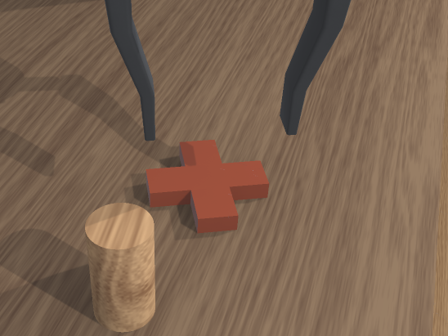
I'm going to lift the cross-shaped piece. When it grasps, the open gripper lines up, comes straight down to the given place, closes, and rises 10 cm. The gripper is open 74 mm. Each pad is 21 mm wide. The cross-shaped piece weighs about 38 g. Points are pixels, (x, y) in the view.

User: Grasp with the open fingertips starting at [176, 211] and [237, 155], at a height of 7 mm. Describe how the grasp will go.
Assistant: It's held firmly, and lifts cleanly.
